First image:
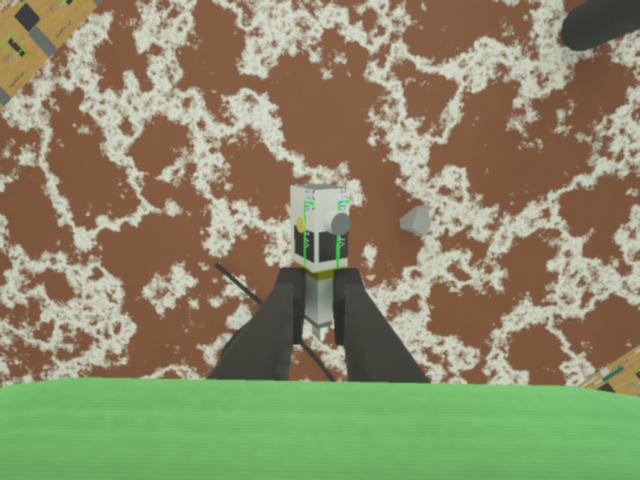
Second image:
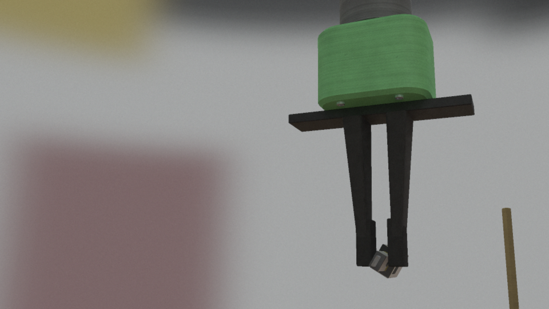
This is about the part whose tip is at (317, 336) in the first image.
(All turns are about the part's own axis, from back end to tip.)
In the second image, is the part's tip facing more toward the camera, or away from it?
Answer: Toward
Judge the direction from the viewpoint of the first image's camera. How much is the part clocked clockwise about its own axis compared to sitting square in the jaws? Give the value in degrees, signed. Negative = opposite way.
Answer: -31.6
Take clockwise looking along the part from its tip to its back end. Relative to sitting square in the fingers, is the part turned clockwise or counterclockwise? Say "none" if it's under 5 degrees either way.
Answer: Clockwise
